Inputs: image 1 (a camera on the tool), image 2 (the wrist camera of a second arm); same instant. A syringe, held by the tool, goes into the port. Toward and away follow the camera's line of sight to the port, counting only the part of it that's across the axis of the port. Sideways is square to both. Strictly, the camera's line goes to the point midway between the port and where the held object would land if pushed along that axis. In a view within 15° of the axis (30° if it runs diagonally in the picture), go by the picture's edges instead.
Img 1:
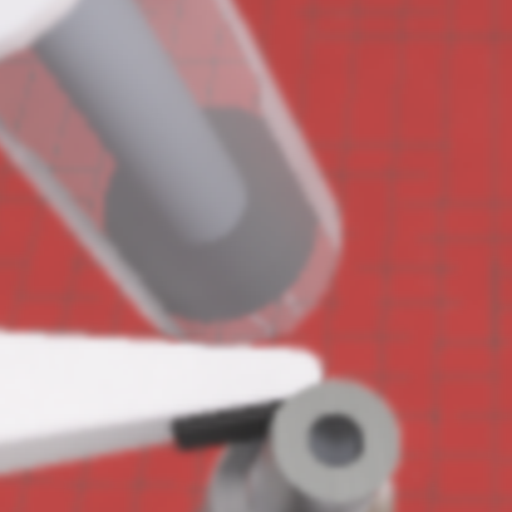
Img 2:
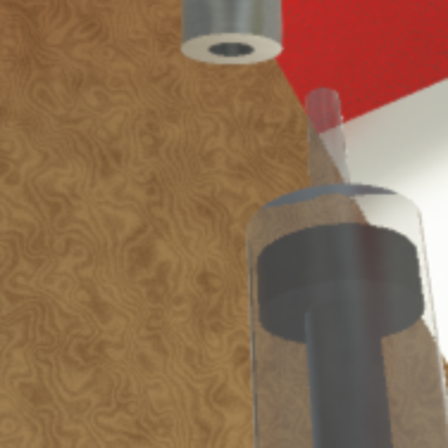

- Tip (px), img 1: x=278, y=315
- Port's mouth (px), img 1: x=336, y=440
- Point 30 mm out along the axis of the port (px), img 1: x=404, y=316
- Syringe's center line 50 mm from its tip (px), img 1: x=111, y=67
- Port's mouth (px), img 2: x=231, y=49
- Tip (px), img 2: x=322, y=97
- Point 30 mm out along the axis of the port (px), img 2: x=231, y=298
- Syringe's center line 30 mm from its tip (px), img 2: x=343, y=343
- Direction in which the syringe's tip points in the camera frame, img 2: [-0.02, -0.88, 0.48]
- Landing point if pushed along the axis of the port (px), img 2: x=321, y=36
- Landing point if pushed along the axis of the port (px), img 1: x=266, y=344
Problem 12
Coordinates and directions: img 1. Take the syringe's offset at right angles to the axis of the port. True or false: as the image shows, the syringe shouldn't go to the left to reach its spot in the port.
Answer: True
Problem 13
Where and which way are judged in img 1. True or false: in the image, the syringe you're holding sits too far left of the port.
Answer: True
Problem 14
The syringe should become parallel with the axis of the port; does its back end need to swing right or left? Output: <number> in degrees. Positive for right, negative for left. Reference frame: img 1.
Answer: 19
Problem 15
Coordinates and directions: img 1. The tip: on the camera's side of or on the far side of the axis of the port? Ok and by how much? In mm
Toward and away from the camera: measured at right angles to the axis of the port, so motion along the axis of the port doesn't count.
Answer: Far side, 6.0 mm
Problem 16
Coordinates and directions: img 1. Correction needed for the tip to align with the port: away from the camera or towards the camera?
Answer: Towards
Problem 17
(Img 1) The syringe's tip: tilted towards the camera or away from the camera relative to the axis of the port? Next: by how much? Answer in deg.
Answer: Away, 11°
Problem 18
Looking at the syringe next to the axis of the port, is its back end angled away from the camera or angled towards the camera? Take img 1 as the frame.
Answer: Towards
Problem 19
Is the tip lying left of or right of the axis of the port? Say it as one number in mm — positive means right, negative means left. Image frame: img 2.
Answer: 10.6
